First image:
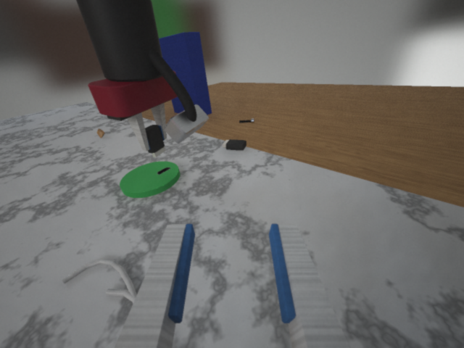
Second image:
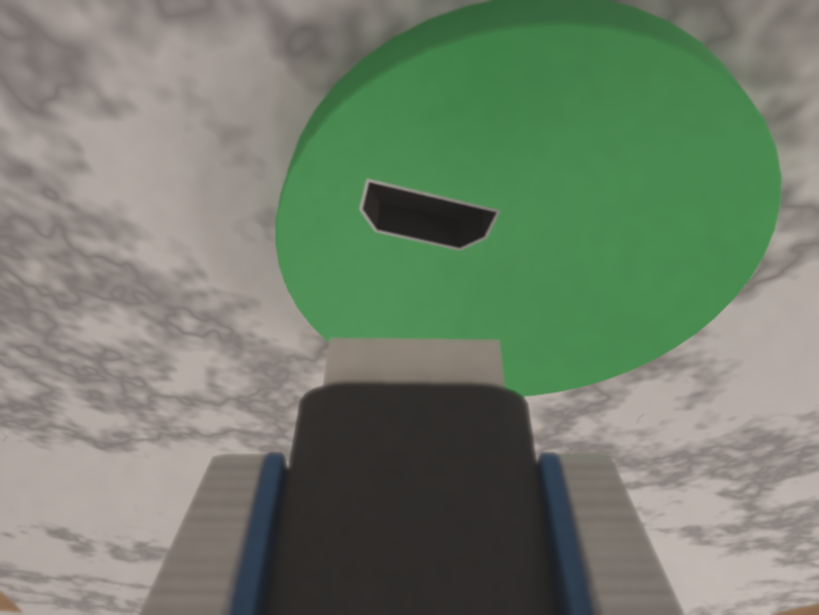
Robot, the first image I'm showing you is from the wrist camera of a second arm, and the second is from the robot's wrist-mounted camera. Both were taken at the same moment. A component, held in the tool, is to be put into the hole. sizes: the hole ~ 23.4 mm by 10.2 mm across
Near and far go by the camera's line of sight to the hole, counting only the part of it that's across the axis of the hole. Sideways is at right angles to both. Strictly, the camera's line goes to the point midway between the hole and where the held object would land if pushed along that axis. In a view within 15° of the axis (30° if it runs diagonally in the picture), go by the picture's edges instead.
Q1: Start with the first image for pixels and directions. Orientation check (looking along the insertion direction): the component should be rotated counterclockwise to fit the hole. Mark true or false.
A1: False

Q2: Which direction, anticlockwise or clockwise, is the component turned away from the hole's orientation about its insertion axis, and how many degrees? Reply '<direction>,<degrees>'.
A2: anticlockwise,15

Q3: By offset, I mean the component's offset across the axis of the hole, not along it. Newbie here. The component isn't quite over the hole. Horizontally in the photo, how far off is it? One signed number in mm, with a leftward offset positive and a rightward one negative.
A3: -1.3 mm
